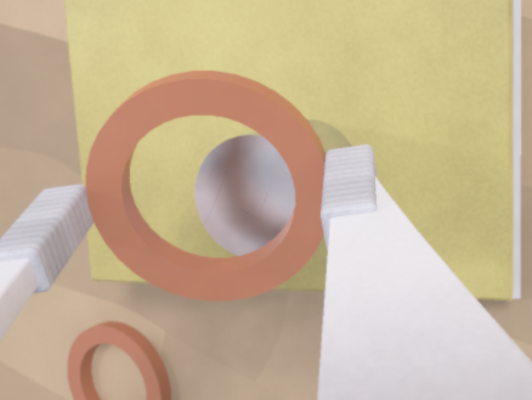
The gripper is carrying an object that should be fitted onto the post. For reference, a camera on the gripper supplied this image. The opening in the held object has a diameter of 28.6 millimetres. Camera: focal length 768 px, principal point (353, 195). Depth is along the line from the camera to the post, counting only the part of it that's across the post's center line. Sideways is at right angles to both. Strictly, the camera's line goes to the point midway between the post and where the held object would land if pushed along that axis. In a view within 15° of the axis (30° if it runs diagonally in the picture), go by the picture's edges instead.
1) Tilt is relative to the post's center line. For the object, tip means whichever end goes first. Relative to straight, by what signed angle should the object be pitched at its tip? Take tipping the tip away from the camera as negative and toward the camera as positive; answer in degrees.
+8°
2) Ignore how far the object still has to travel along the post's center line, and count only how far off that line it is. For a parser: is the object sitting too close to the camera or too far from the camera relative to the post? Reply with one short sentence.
It is too close to the camera.
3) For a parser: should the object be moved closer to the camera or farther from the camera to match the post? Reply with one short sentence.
It should be moved farther from the camera.
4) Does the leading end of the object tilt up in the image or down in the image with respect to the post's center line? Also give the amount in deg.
up, 19°
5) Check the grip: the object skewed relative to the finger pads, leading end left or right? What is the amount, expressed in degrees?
0°
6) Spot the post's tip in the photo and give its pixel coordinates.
(252, 197)
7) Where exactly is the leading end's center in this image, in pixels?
(213, 184)
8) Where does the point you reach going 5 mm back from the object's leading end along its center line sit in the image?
(208, 197)
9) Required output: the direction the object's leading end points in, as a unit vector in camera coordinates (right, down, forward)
[0.00, -0.42, 0.91]
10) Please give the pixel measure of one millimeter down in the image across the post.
5.1
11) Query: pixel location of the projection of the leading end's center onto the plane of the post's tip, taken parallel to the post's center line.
(255, 169)
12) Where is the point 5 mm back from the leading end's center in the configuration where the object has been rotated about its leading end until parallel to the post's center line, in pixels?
(200, 189)
